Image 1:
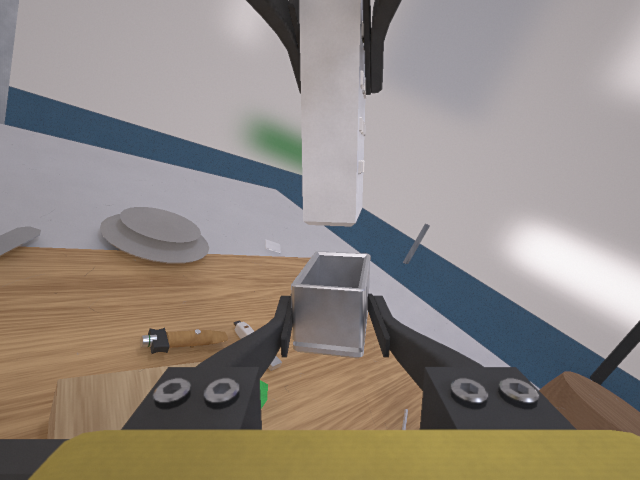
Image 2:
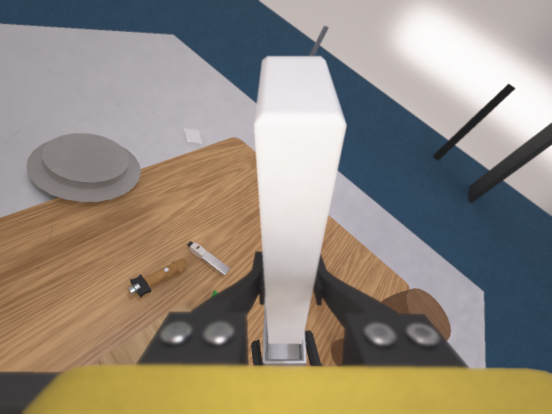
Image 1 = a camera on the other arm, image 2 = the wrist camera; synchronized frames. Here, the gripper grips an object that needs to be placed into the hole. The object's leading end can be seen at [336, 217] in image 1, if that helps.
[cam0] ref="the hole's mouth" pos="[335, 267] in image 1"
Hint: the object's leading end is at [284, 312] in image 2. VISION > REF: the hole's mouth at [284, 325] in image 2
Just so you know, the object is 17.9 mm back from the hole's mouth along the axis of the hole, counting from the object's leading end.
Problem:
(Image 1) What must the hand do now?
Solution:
It's lined up and straight, so slide it straight in.
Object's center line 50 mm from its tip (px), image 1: [337, 55]
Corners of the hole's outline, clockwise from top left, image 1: [319, 252], [364, 254], [358, 286], [299, 282]
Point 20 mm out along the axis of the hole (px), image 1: [336, 211]
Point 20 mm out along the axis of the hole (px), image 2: [284, 310]
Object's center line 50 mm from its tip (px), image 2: [287, 258]
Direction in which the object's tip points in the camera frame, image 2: [0.00, 0.69, 0.72]
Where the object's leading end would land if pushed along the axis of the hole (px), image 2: [284, 325]
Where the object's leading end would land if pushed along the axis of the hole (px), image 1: [335, 267]
